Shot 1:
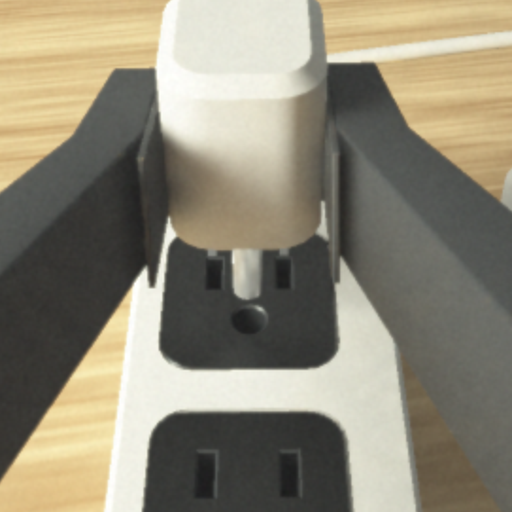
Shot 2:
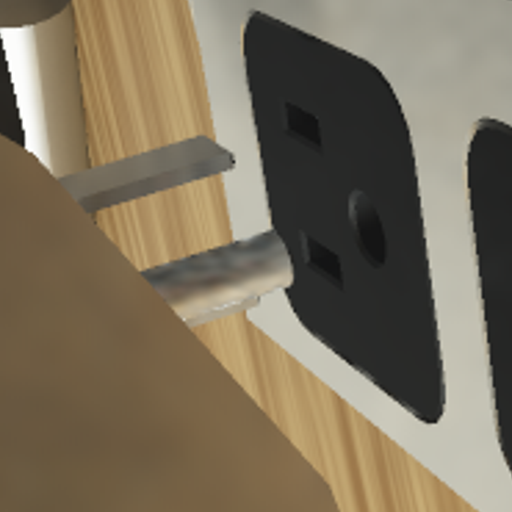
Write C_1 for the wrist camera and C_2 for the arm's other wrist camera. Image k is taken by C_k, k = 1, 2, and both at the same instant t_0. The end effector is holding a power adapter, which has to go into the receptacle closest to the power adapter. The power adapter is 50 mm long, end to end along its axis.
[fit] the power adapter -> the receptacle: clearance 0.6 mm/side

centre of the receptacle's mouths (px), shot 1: (249, 293)
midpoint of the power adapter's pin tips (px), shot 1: (248, 265)
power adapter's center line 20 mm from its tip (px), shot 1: (246, 179)
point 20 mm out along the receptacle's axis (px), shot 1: (248, 212)
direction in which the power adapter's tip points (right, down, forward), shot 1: [0.00, 0.79, 0.61]
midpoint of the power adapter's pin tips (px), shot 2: (257, 235)
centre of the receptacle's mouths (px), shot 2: (336, 209)
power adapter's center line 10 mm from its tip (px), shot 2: (146, 270)
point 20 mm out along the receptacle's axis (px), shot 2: (115, 277)
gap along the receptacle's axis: 7.3 mm
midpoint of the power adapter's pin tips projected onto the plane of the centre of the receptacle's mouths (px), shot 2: (336, 211)
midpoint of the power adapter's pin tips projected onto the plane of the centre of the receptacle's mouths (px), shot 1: (248, 293)
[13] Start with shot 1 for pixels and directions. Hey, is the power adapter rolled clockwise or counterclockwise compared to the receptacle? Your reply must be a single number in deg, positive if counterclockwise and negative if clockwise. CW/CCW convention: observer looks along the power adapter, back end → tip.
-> 0
